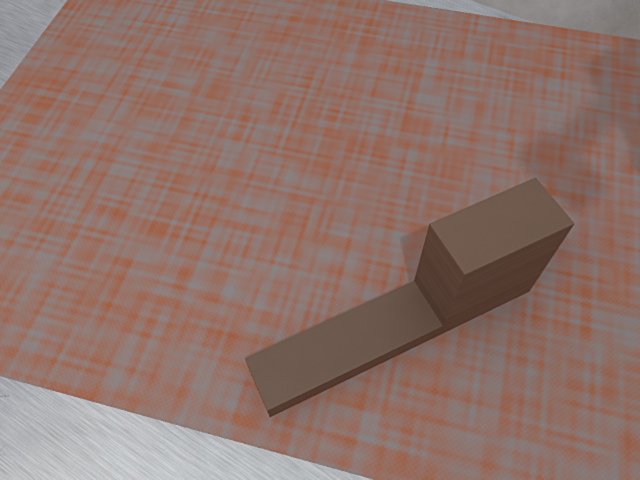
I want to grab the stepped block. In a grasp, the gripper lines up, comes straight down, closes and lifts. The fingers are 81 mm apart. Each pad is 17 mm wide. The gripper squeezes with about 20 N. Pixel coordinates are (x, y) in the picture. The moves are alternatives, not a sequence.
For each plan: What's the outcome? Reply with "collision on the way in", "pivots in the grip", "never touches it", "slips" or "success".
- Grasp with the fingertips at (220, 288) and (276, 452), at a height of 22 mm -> never touches it
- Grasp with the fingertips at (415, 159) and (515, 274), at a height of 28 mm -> collision on the way in
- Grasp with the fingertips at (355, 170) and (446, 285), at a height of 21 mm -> collision on the way in
